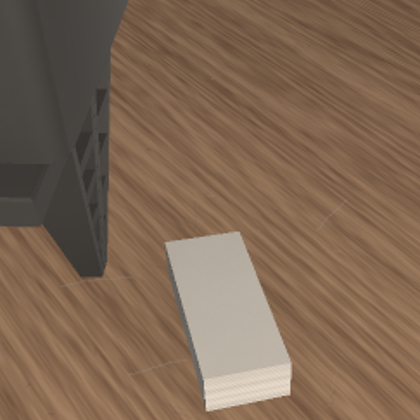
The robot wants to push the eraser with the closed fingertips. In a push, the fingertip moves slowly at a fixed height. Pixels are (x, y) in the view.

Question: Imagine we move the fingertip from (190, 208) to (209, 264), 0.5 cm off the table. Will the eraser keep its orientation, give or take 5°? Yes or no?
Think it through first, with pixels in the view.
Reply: In the view, it goes mostly down.
The center of mass is at (224, 314).
The push's line passes through the center of mass.
Pushing down, through the center of mass, slides it with almost no turn.
Answer: Yes
